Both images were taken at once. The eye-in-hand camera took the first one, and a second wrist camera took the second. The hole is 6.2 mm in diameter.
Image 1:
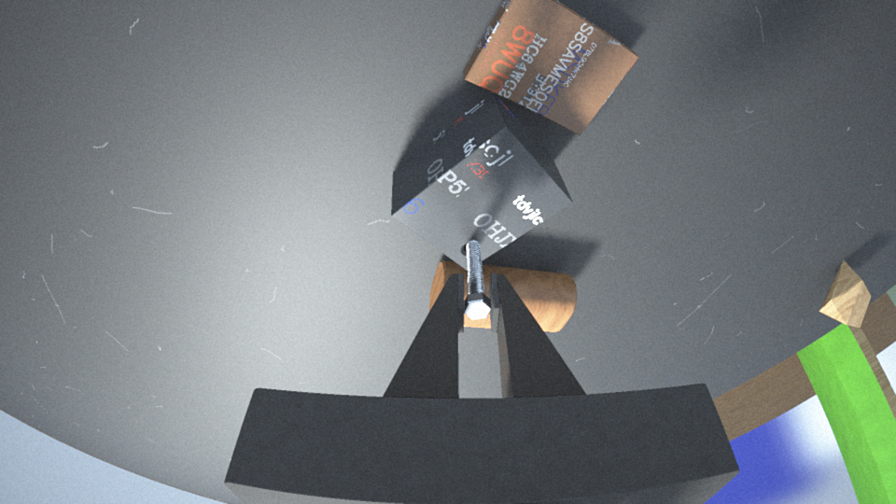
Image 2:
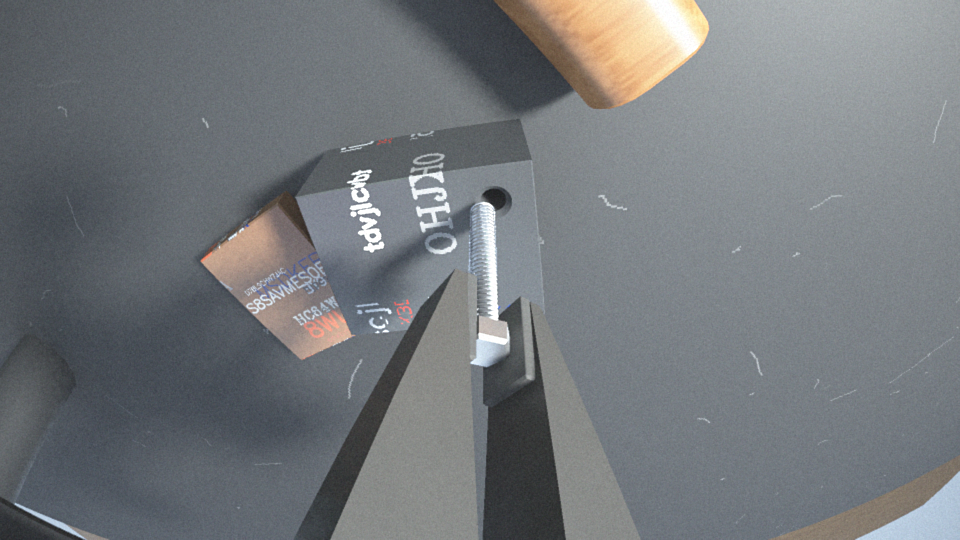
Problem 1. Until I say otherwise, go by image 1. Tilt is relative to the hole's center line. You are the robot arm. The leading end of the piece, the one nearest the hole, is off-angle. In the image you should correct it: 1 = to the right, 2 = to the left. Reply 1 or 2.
2
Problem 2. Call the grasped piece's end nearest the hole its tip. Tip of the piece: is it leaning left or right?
Right.
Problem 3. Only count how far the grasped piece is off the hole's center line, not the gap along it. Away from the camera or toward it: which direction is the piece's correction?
Away from the camera.
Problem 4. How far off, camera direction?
2.9 mm too close to the camera.
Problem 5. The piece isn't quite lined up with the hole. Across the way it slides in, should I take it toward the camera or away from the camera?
away
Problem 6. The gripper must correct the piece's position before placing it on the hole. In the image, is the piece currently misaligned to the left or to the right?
To the right
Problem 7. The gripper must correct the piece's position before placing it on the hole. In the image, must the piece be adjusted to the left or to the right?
To the left
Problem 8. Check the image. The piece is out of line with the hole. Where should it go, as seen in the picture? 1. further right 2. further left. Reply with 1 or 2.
2
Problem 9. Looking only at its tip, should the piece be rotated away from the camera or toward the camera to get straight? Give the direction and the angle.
Toward the camera, 9°
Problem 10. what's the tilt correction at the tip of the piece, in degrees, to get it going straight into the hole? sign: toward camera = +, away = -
+9°
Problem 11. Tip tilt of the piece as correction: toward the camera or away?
As correction, the tip should be tilted 9° toward the camera.
